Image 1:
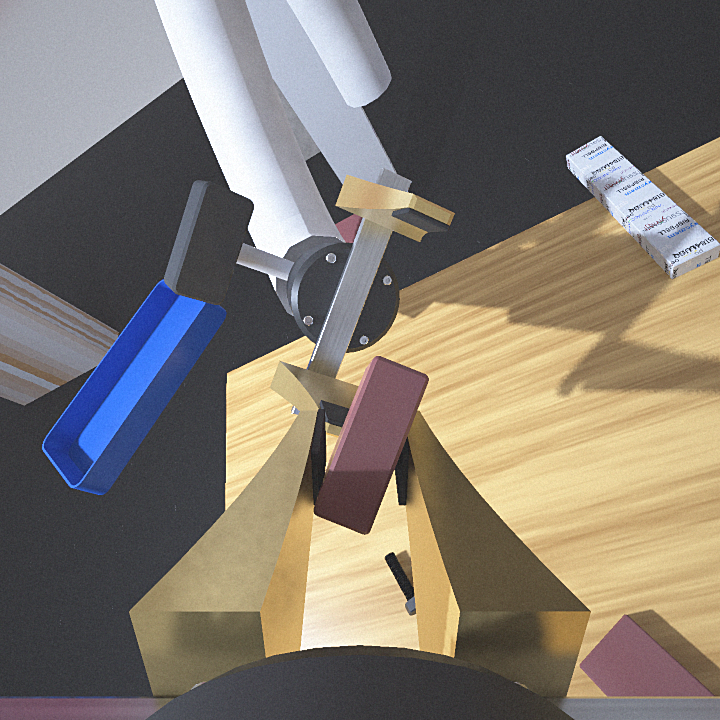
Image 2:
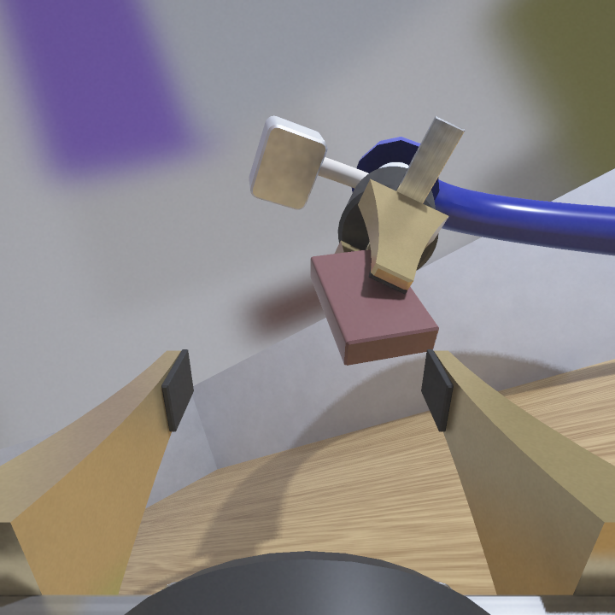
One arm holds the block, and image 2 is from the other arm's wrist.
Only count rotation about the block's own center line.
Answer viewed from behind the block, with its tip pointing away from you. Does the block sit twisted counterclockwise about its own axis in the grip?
no
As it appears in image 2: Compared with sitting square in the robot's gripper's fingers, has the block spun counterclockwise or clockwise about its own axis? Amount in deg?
counterclockwise, 21.7°
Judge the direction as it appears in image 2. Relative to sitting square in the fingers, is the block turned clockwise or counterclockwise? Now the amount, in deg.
counterclockwise, 21.7°
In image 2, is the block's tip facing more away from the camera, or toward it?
toward
